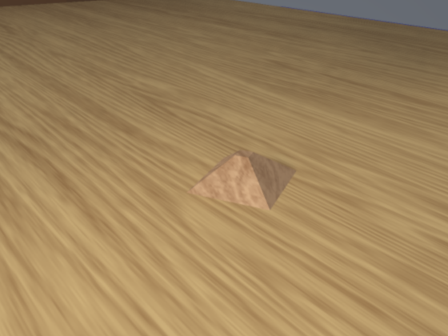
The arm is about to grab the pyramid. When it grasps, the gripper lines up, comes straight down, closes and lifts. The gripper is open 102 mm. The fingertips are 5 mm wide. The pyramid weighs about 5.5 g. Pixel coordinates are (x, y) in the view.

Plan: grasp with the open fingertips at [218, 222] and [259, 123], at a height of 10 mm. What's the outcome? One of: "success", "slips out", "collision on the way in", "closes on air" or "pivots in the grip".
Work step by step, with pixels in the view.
Way in: clear.
The fingers overlap it by 5 mm from their tips.
They meet a corner or a slope.
That's too steep for friction to hold.
Answer: slips out
